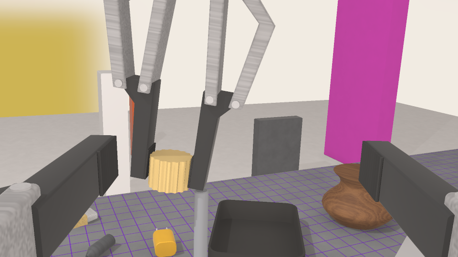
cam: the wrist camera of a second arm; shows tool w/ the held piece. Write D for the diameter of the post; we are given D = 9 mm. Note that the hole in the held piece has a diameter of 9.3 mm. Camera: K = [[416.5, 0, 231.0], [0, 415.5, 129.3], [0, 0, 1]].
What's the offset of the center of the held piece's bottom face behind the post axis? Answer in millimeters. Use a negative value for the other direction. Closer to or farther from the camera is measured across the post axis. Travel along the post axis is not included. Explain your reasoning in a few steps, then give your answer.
Lower end at [169, 185], post at [201, 190]
Gap along the axis ≈ 1.9 mm
Pushed straight on, it lands at [169, 187]
Its miss has a component of 2.6 px away from the viewer
Scale that way ≈ 0.61 px/mm
Offset = 2.6 / 0.61 = 4.3 mm
Answer: 4.3
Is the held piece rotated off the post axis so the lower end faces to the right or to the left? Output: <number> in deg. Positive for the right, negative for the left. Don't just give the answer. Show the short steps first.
Lower end at [169, 185]
10 mm back along its center line: [170, 170]
If it were straight, that would be at [169, 170]
The difference has a component of 1.2 px to the right
At about 1.6 px/mm, that's 1.2 / 1.6 = 0.7 mm
Its rear end leans asin(0.7 / 10) = 4° that way, so its lower end points to the left
Answer: -4
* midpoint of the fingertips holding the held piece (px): [169, 179]
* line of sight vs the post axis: 67°
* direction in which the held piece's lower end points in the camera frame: [-0.11, 0.97, 0.23]
